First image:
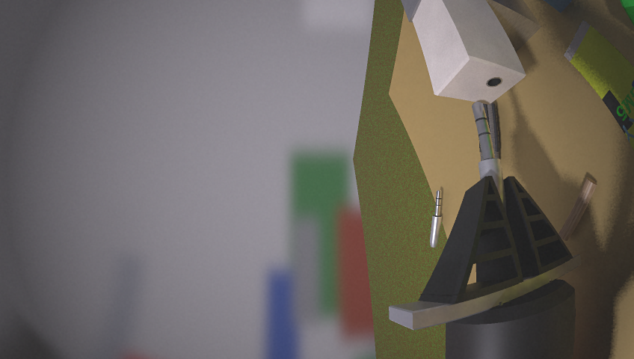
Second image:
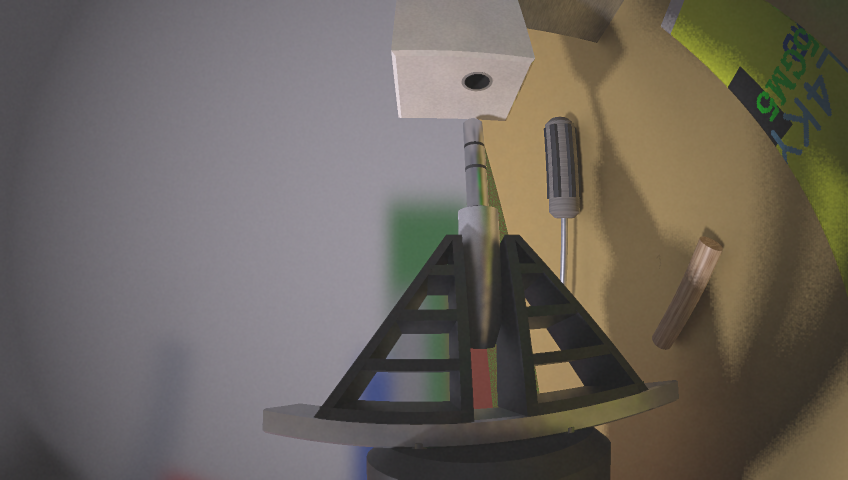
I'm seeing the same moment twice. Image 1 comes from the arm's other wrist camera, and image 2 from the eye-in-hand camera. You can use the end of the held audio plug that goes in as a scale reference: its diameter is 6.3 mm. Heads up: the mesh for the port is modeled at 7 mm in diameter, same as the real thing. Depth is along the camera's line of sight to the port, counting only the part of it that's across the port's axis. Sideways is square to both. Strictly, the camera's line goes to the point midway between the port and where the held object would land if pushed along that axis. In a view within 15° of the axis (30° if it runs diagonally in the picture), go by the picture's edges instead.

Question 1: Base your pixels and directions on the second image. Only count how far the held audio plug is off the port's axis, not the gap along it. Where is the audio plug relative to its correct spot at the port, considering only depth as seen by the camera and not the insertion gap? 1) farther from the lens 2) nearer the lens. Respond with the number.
1
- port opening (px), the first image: [494, 82]
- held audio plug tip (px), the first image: [476, 103]
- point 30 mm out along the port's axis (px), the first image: [512, 145]
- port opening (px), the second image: [477, 81]
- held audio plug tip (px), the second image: [472, 121]
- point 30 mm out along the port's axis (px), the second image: [485, 181]
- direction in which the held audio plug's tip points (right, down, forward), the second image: [-0.01, -0.98, 0.19]
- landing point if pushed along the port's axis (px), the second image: [472, 116]
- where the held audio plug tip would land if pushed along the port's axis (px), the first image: [475, 99]
